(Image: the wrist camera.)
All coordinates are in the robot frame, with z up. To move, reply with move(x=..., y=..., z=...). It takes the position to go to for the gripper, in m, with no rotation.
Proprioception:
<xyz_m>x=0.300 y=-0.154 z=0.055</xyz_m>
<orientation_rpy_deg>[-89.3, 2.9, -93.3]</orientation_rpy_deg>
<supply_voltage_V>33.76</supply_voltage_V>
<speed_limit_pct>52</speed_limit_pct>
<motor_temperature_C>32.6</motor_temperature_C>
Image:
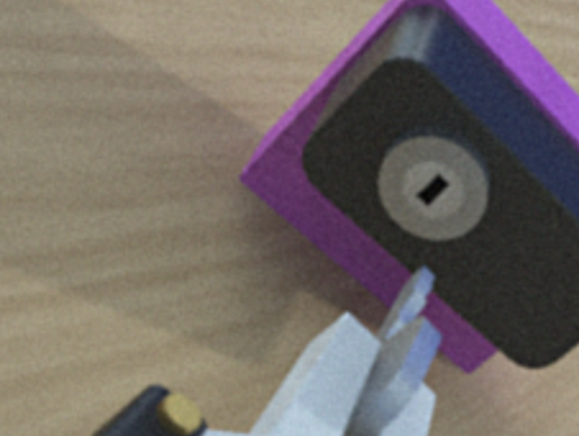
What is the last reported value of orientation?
[-89.3, 2.9, -93.3]
